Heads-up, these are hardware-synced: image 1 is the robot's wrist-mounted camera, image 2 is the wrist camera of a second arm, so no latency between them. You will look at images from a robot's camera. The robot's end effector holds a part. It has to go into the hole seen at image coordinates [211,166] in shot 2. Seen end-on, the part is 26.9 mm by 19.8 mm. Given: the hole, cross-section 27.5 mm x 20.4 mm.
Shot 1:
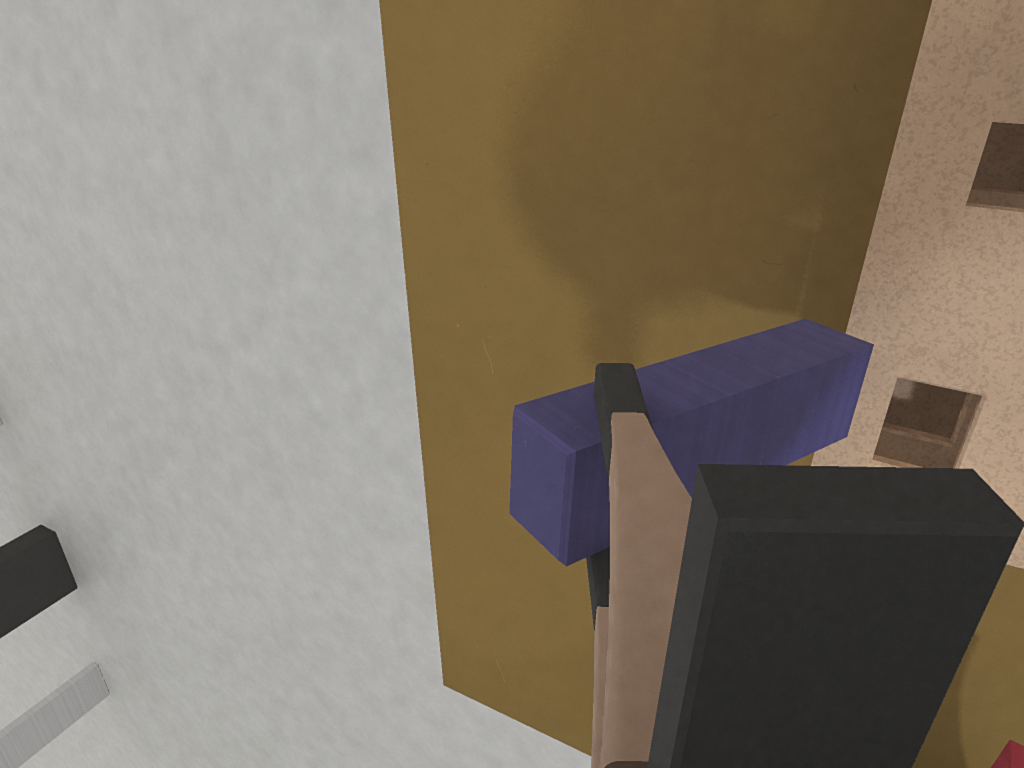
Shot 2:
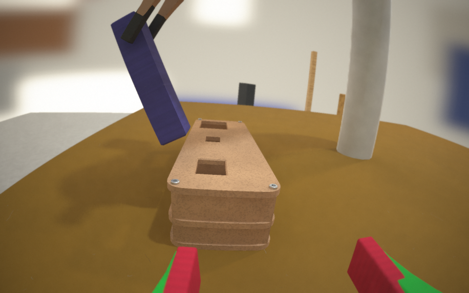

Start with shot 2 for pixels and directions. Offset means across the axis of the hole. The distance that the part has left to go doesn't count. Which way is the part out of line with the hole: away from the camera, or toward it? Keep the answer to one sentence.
It is out of line away from the camera.

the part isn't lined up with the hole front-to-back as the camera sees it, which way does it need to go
forward, toward the camera

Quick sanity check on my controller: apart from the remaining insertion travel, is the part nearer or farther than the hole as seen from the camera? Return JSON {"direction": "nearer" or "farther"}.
{"direction": "farther"}

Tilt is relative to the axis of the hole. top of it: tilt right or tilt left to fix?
right

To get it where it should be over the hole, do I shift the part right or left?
right

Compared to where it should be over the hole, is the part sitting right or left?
left
